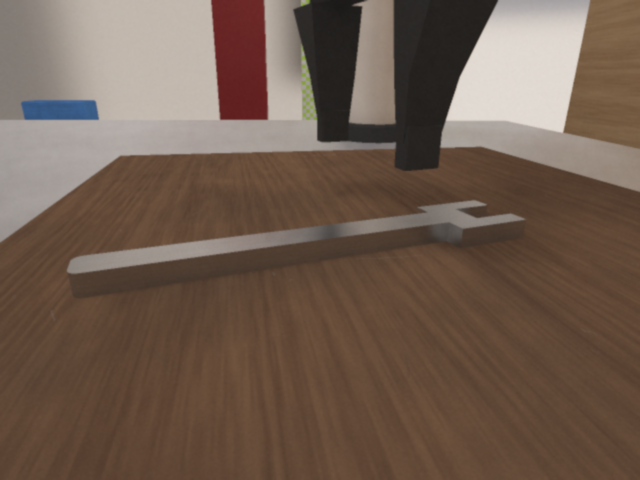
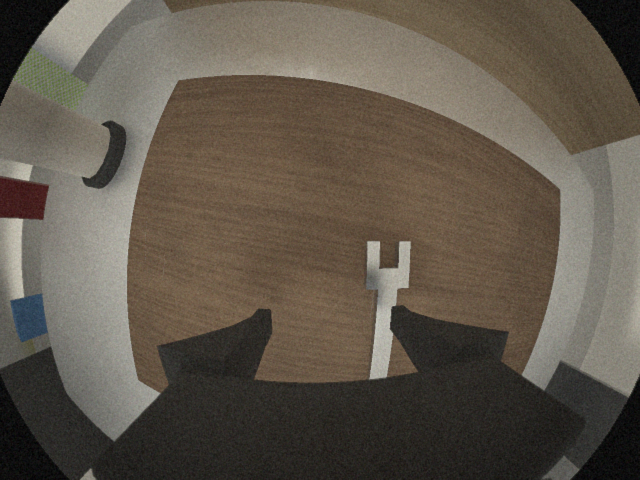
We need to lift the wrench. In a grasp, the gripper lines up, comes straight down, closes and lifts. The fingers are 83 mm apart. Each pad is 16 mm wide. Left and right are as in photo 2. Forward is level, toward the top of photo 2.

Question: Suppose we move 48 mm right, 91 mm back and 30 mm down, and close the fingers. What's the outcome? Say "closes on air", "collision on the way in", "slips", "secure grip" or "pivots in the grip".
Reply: secure grip
